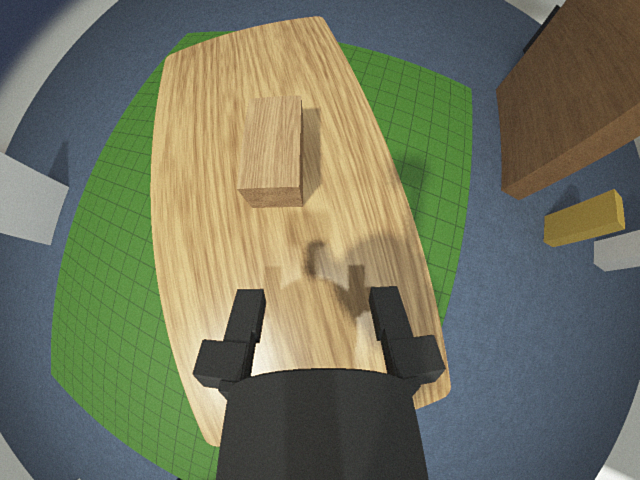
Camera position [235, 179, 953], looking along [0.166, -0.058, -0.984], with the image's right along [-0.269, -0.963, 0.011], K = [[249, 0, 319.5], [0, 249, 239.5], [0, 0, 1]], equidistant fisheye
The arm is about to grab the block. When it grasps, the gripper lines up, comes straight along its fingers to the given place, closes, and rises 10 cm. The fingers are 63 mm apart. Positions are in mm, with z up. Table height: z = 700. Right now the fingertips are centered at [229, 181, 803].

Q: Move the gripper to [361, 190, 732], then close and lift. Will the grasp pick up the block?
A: Yes

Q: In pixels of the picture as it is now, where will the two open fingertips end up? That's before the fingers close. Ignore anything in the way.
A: [242, 164] and [304, 161]

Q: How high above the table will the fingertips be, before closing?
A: 32 mm

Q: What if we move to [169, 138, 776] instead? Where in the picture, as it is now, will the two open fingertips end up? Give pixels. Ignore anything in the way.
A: [352, 357] and [432, 348]

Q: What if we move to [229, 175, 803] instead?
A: [274, 292] and [378, 290]

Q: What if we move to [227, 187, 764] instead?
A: [268, 297] and [351, 296]
